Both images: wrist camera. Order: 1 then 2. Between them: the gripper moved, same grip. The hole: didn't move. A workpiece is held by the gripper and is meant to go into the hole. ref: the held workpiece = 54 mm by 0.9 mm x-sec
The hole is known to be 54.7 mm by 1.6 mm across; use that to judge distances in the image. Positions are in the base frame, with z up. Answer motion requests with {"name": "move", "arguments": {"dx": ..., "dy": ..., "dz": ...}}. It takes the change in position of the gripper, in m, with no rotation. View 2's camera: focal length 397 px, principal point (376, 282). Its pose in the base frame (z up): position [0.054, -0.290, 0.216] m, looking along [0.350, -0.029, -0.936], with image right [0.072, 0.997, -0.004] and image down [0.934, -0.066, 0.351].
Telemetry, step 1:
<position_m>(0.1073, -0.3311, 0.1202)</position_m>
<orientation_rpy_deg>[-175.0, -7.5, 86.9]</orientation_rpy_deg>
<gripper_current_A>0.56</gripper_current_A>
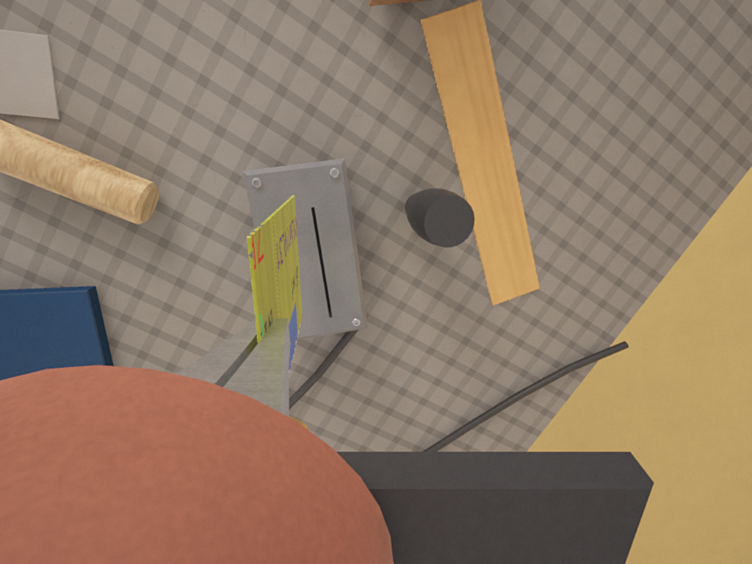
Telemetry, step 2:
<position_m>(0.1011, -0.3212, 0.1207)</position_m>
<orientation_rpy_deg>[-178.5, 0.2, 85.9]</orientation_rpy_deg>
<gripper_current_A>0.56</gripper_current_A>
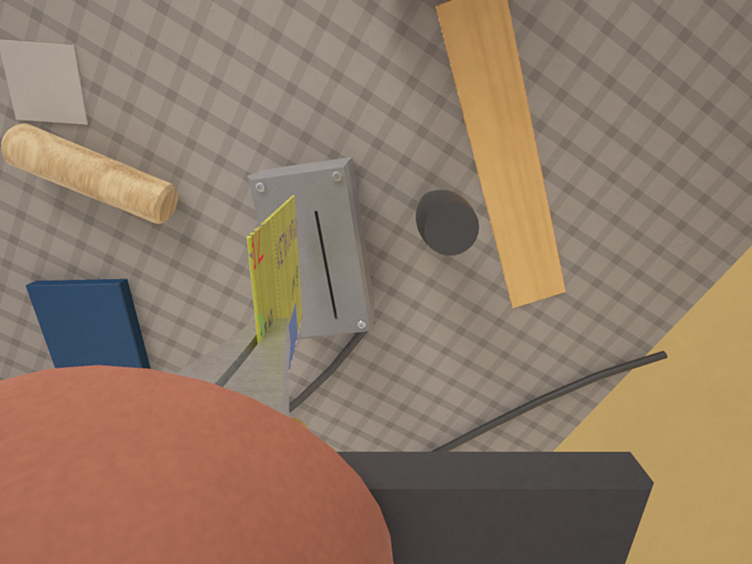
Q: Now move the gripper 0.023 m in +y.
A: {"name": "move", "arguments": {"dx": 0.0000, "dy": 0.0230, "dz": 0.0000}}
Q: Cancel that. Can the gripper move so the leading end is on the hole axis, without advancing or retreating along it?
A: {"name": "move", "arguments": {"dx": 0.0096, "dy": 0.0099, "dz": 0.0000}}
